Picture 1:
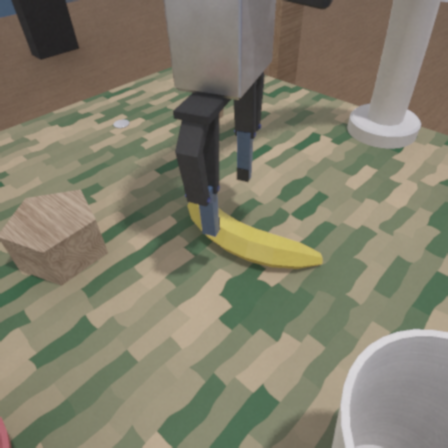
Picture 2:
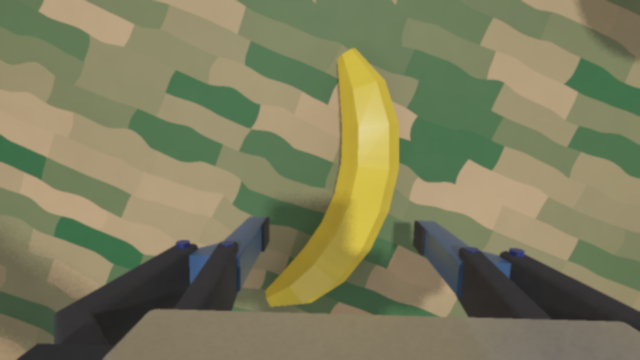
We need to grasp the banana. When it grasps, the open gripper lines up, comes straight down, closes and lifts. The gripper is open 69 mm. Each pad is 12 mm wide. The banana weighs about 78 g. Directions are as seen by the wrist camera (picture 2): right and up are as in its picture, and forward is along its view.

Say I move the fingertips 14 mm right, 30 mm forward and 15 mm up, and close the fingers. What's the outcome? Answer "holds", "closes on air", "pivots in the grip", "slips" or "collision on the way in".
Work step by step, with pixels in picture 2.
Open fingertips: (302, 194) and (423, 197)
Their height above the table: 11 mm
Way in: clear.
The fingers overlap it by 17 mm from their tips.
Width at the pads: 35 mm
Once gripped, the pads press on it about 10° from head-on.
Weight: about 78 g
Center of mass: (348, 198), 7 mm horizontally from the middle of where it's gripped
The pads can hold that.
Answer: holds
